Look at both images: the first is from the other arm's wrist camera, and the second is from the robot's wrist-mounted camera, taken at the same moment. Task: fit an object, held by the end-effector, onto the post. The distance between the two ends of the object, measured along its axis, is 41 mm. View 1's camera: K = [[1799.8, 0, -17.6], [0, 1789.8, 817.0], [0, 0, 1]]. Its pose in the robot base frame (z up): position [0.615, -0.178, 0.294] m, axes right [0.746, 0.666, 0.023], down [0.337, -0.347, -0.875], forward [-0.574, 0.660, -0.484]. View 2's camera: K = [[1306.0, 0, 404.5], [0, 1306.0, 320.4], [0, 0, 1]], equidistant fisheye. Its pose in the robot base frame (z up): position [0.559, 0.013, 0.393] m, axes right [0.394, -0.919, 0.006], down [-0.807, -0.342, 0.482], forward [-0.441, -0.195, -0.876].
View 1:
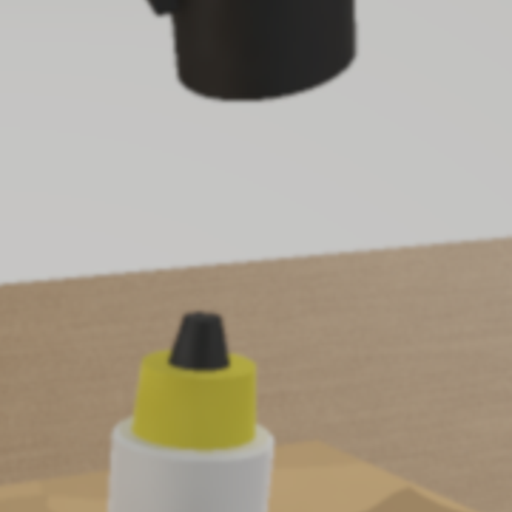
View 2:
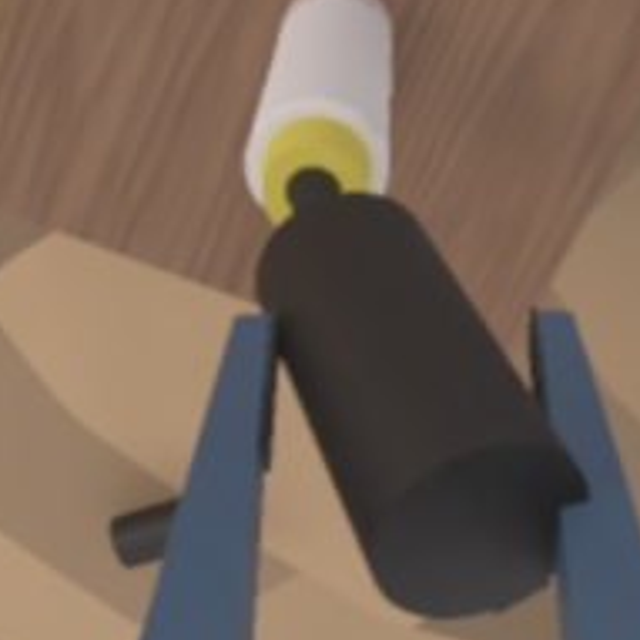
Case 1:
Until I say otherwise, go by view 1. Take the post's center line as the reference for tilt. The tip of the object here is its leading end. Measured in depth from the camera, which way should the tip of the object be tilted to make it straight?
Toward the camera

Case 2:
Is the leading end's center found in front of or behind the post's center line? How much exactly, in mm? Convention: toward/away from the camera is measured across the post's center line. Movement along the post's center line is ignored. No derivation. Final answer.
in front, 6.1 mm

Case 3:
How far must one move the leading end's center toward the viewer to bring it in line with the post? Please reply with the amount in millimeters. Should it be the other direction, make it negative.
-6.1

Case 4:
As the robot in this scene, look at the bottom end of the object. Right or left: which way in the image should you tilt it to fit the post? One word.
left

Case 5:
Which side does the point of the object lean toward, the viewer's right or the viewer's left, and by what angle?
The viewer's right, 9°
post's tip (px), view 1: [202, 316]
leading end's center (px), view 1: [266, 64]
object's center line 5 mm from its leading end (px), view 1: [263, 16]
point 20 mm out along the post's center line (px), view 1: [217, 134]
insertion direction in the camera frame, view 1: [-0.02, 0.87, 0.48]
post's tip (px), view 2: [310, 209]
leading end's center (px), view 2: [342, 270]
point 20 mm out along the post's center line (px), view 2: [300, 283]
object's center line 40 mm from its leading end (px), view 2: [478, 528]
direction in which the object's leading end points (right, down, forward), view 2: [-0.31, -0.55, 0.78]
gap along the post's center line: 28.0 mm
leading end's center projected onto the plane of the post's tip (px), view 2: [350, 168]
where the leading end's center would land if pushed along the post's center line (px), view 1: [241, 330]
